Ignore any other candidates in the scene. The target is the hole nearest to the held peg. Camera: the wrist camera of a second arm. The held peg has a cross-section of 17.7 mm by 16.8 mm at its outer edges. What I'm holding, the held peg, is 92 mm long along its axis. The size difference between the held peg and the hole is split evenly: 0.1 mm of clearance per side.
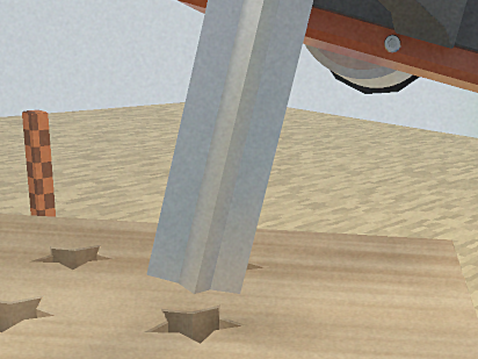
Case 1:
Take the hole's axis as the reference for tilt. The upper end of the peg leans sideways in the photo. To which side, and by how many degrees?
Right, 13.4°

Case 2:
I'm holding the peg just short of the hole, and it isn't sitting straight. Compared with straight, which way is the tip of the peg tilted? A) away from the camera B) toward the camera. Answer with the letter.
B
